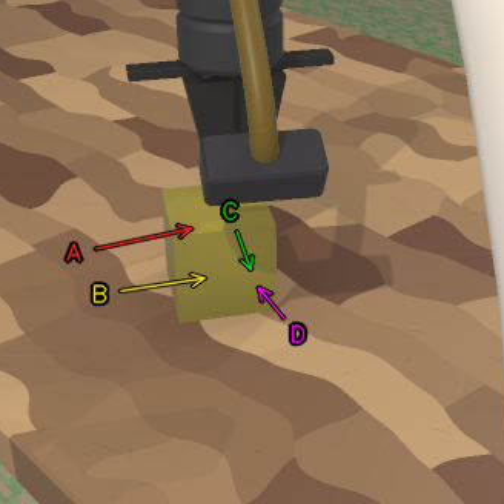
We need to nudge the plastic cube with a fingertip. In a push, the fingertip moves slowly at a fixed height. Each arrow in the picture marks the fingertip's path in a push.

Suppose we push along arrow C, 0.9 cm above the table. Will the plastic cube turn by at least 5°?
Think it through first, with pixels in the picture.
The push goes from [236, 231] to [250, 269].
In the picture, it goes mostly down.
The center of mass is at [218, 249]. Projected to the push's height, it's at [219, 276].
The push's line passes right of the center of mass.
Pushing down, right of the center of mass, turns it clockwise.
Answer: Yes.
